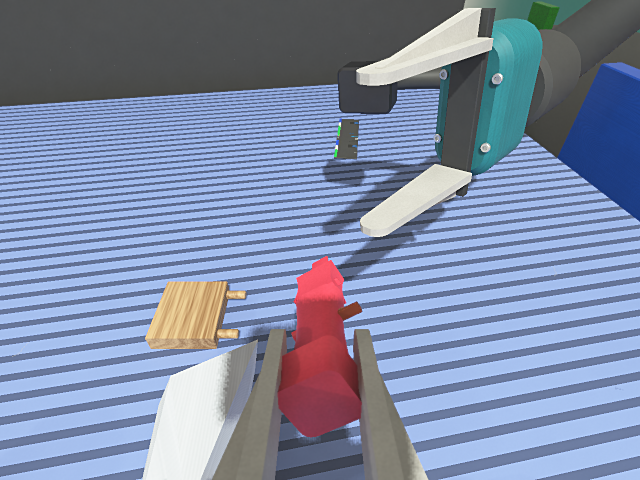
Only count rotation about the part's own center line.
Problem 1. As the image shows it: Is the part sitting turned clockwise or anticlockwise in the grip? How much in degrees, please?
Anticlockwise, 31 degrees
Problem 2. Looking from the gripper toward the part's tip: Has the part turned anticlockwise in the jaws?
Yes
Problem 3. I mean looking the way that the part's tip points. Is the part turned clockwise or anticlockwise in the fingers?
Anticlockwise
